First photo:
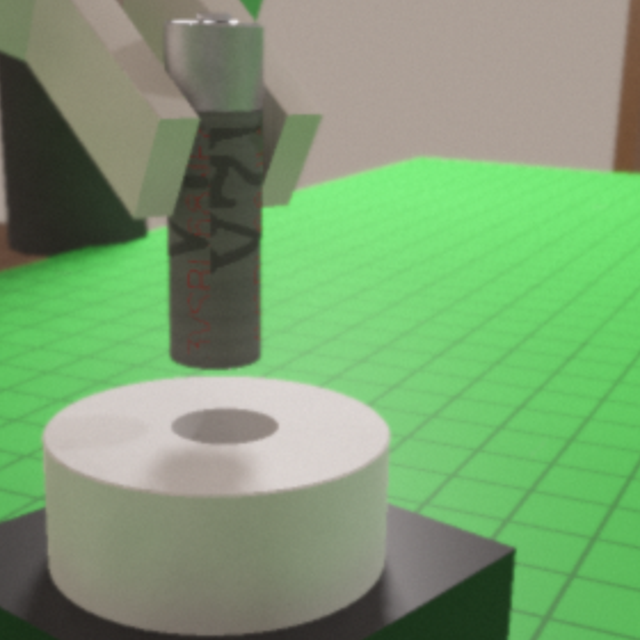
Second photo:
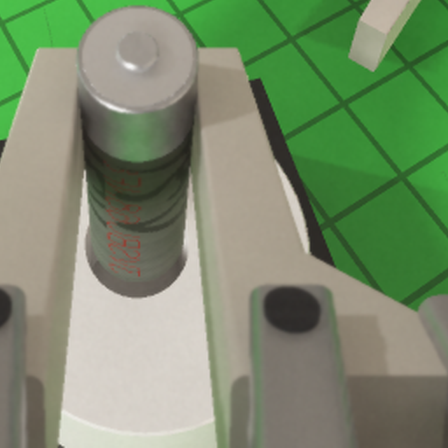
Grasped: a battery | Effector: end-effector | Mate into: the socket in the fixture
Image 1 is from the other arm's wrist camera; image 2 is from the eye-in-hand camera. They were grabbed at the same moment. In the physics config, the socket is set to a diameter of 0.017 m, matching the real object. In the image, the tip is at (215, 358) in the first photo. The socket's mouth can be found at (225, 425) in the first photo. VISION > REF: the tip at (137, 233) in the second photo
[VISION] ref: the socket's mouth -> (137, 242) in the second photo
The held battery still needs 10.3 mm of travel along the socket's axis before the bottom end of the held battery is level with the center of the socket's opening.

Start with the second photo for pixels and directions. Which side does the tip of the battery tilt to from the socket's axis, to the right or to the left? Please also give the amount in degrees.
0.0 degrees
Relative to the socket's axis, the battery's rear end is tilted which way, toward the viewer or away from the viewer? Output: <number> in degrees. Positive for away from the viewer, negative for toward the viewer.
0.0
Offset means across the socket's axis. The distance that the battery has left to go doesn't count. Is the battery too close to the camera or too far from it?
Too close
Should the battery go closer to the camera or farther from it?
Farther
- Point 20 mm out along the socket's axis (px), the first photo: (224, 301)
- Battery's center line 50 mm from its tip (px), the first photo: (213, 22)
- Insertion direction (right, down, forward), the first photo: [-0.03, 0.95, 0.31]
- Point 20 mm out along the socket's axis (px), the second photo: (137, 187)
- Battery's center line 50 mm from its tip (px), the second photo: (137, 54)
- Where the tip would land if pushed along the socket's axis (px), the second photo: (137, 260)
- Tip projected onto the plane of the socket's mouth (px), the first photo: (215, 420)
